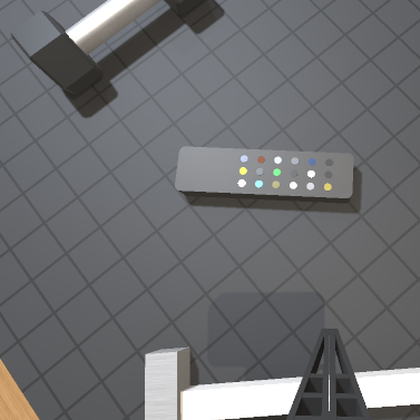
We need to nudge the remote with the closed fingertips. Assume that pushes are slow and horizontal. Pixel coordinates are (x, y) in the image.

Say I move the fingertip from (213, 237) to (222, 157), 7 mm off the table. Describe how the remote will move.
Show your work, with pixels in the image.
In the image, it goes mostly up.
The center of mass is at (266, 175).
The push's line passes left of the center of mass.
Pushing up, left of the center of mass, turns it clockwise.
Answer: It slides, and turns clockwise by about 25° (seen from above).
